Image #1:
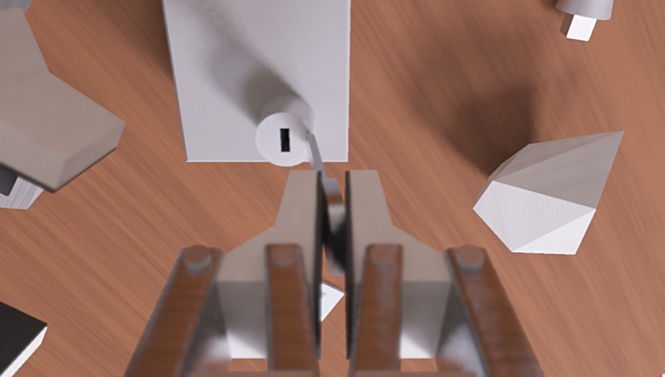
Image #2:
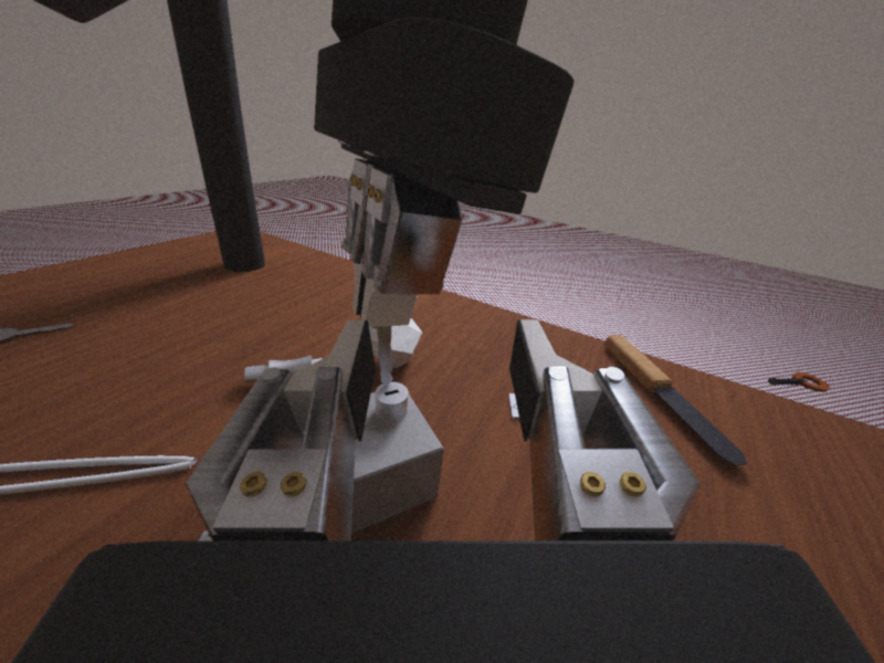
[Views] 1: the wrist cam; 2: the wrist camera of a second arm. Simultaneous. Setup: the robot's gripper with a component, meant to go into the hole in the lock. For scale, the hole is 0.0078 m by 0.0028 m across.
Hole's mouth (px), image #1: (285, 140)
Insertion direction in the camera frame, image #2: [-0.09, 0.85, 0.52]
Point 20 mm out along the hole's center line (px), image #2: (392, 361)
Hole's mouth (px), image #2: (391, 392)

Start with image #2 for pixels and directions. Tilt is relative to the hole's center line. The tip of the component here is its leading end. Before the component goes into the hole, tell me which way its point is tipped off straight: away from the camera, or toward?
Toward

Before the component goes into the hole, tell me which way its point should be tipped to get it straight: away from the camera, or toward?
Away

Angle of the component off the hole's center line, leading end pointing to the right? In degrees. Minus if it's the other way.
3

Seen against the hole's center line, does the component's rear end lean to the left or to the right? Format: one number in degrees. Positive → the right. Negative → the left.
-3

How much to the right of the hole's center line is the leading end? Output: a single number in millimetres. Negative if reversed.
-2.5

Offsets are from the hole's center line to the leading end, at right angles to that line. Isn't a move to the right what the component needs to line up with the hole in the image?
Yes

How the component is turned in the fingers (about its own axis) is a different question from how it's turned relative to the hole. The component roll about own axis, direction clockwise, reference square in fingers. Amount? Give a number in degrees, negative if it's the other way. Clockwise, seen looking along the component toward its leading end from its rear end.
-1

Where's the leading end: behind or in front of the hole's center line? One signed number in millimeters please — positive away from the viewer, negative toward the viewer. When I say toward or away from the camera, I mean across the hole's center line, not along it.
6.6
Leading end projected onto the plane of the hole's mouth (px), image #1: (309, 140)
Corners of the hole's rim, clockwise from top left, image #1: (279, 127), (289, 127), (290, 152), (280, 152)
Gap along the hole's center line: 0.3 mm
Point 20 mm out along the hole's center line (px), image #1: (279, 175)
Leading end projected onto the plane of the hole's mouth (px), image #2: (387, 384)
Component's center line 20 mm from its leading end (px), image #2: (385, 350)
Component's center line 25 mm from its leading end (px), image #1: (321, 185)
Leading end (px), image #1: (309, 141)
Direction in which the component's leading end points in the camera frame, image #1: [-0.15, -0.51, 0.85]
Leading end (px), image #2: (387, 384)

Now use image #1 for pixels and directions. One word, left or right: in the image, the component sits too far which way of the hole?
right

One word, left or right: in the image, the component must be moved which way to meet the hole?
left
